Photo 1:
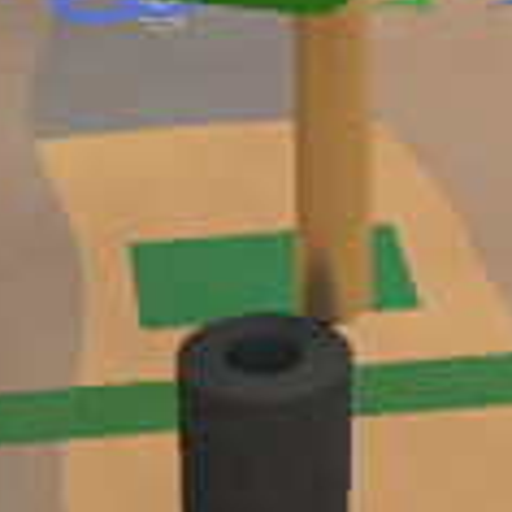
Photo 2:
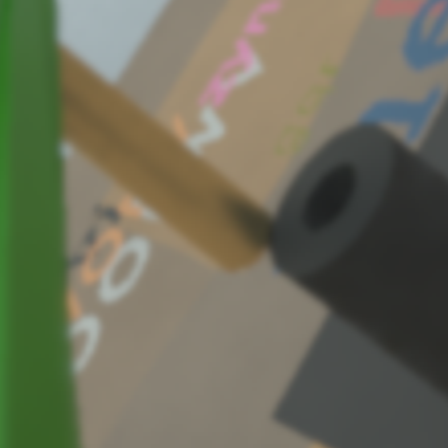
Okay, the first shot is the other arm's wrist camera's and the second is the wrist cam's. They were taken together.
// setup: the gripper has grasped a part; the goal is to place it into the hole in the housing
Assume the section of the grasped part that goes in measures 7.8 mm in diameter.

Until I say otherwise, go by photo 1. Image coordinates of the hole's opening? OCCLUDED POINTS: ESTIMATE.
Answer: (263, 355)

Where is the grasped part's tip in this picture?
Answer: (334, 312)

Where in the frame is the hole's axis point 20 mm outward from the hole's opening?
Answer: (262, 171)

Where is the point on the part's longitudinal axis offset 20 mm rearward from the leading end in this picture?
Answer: (333, 133)

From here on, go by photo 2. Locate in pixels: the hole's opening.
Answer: (329, 196)

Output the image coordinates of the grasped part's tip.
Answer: (254, 247)

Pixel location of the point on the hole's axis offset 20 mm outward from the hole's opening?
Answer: (181, 82)

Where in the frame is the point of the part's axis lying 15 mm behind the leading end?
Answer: (150, 163)

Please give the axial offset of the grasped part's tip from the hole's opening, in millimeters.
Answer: 0.2

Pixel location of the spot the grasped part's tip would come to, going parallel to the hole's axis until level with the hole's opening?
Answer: (256, 248)

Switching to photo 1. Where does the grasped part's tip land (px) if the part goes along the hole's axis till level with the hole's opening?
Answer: (334, 314)

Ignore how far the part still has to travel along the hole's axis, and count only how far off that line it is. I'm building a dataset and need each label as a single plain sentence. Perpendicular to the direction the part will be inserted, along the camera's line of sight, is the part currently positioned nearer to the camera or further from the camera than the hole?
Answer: It is positioned further from the camera.

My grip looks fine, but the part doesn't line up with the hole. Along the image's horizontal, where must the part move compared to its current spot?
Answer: To the left of it.

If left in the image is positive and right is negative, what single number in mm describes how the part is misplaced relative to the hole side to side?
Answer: -7.2 mm

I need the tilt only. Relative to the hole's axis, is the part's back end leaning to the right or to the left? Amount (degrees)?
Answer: 1° left

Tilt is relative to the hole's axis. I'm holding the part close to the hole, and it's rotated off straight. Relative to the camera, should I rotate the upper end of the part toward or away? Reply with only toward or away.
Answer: away

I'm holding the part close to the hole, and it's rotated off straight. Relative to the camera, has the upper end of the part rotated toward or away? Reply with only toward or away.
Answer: toward
